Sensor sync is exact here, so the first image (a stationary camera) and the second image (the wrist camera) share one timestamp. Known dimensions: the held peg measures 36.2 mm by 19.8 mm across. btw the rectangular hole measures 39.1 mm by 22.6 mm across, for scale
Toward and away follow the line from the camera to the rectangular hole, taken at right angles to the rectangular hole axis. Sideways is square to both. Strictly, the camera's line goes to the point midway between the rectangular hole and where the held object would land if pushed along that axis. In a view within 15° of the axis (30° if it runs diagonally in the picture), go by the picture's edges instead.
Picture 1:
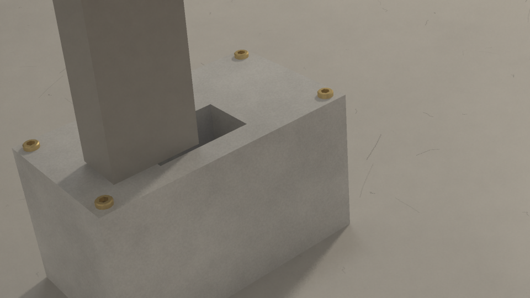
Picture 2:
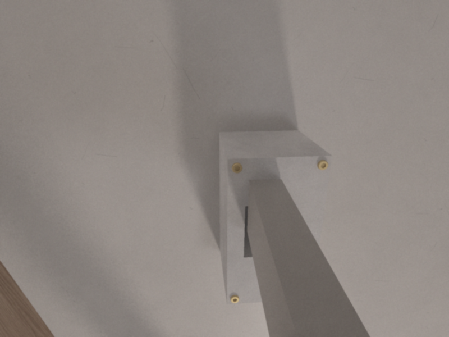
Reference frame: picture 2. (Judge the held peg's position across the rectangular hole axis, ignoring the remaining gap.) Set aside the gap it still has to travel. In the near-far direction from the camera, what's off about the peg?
It's too near the camera.
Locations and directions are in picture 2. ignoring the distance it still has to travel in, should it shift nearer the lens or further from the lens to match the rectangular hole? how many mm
further from the lens, 18.0 mm
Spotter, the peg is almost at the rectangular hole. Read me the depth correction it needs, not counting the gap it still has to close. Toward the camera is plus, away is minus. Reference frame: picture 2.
-18.0 mm
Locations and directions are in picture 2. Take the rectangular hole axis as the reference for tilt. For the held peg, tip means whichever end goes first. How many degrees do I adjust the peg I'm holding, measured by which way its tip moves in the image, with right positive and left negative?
-3°
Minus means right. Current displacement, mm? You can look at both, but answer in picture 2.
-7.5 mm
